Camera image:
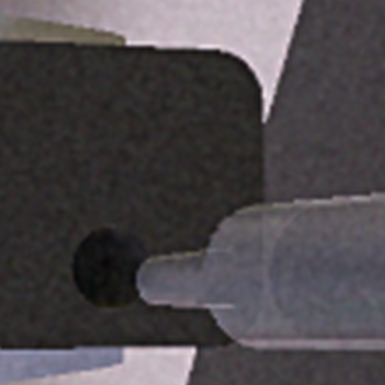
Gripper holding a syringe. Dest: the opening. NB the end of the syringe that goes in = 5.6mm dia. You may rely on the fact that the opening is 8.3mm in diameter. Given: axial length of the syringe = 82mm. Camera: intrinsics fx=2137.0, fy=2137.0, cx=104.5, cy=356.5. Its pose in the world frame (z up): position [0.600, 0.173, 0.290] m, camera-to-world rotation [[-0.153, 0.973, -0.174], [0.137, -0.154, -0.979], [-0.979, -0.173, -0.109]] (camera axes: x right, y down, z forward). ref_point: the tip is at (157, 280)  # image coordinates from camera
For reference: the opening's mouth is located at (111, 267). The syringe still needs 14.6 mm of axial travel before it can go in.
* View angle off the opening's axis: 20 degrees
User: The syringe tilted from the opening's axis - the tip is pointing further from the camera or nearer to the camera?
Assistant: Nearer
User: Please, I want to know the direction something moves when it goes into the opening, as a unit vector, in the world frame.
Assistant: [-0.15, -0.96, 0.24]
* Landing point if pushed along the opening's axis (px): (104, 279)
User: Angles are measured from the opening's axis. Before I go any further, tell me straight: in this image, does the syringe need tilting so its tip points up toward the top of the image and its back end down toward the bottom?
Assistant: Yes
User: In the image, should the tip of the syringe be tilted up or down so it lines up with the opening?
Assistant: up
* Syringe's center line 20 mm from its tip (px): (279, 276)
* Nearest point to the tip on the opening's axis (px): (164, 268)
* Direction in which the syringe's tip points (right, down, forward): [-0.50, -0.01, 0.87]
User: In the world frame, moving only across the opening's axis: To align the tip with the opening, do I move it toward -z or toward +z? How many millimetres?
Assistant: 0.5 mm -z
